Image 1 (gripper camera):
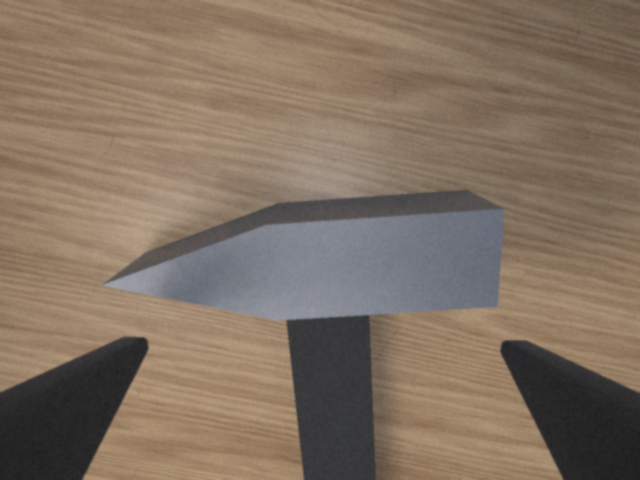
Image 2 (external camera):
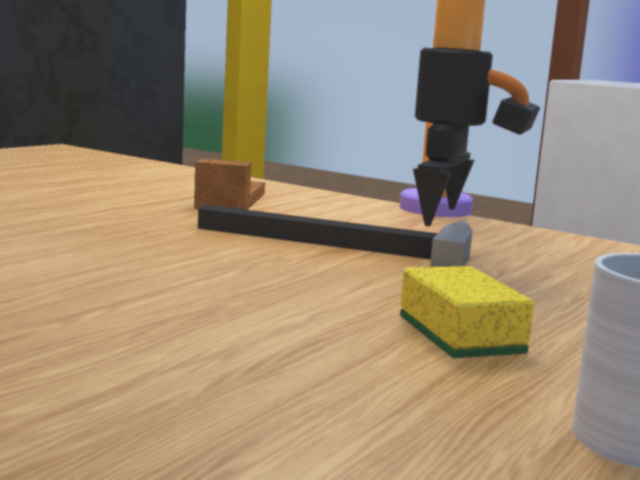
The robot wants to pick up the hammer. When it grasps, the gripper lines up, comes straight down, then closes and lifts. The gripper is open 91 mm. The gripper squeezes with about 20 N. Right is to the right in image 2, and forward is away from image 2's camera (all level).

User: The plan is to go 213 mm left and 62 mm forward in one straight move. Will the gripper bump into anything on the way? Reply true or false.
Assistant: false
